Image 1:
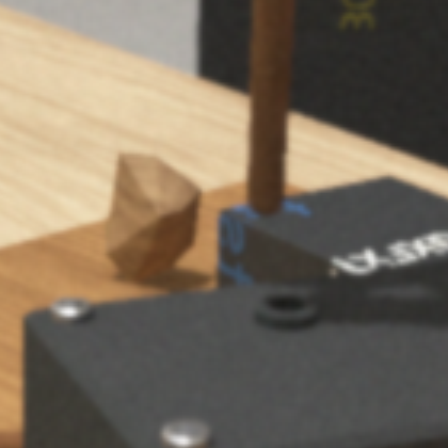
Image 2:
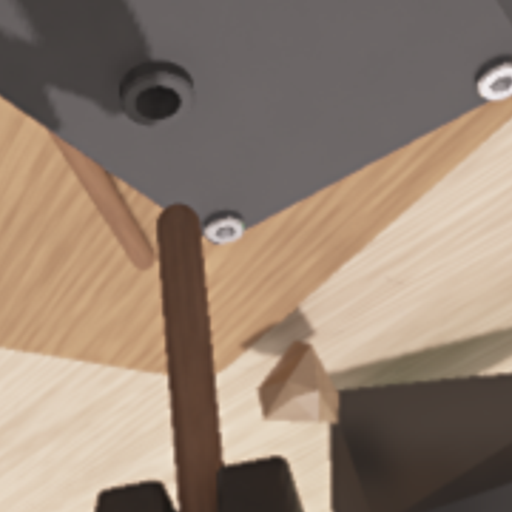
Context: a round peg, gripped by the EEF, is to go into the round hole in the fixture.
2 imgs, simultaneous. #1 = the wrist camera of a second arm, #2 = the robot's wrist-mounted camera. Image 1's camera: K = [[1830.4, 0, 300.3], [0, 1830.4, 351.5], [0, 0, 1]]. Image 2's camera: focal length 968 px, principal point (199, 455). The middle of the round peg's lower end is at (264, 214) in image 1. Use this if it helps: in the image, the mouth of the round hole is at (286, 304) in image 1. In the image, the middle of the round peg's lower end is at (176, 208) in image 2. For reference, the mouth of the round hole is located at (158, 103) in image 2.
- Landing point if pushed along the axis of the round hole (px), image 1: (261, 303)

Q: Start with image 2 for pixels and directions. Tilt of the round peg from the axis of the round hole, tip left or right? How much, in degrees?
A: Right, 1°

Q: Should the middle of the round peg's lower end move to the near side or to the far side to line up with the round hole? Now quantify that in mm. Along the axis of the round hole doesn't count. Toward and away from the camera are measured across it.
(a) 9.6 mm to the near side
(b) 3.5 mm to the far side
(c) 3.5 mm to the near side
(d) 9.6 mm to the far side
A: c

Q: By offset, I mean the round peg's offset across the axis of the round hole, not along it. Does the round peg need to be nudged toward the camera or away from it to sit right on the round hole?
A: Toward it
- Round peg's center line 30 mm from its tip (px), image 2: (197, 441)
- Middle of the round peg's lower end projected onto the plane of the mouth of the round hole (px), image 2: (167, 122)
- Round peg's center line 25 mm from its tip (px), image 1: (272, 30)
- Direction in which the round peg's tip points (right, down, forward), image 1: [-0.05, 0.93, 0.36]

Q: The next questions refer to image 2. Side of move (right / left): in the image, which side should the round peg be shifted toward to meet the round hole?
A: Left

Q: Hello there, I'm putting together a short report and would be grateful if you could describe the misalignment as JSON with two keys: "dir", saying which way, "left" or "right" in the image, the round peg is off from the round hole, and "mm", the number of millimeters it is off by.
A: {"dir": "right", "mm": 0.8}

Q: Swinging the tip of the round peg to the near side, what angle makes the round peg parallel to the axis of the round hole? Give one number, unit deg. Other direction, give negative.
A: 0
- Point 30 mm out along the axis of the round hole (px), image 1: (297, 91)
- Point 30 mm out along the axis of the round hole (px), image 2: (181, 320)
